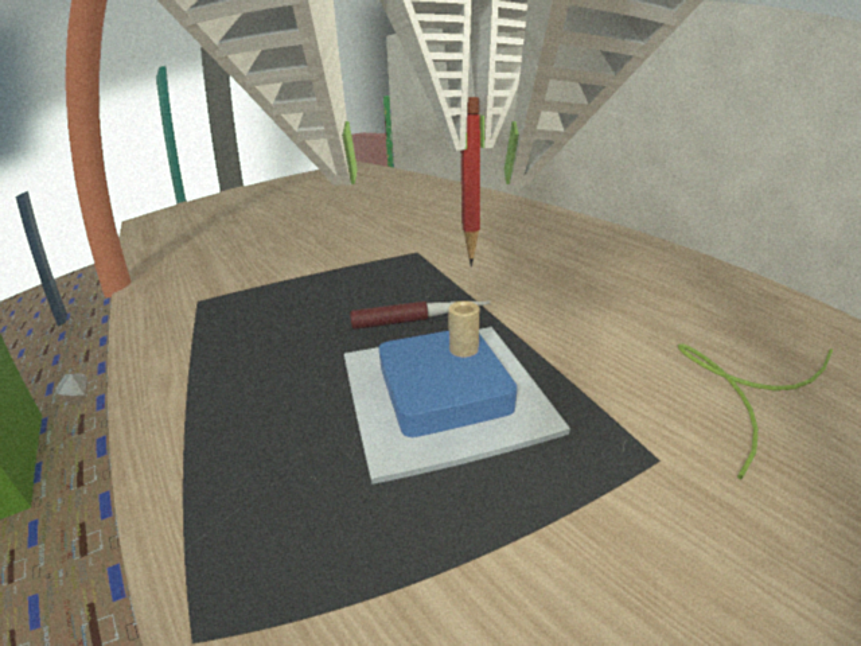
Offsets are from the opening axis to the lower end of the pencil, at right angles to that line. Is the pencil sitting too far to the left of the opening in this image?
No
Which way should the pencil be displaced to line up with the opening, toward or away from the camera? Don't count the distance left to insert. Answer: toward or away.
away
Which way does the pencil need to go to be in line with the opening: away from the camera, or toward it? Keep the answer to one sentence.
It needs to go away from the camera.
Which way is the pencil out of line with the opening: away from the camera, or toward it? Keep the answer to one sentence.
It is out of line toward the camera.
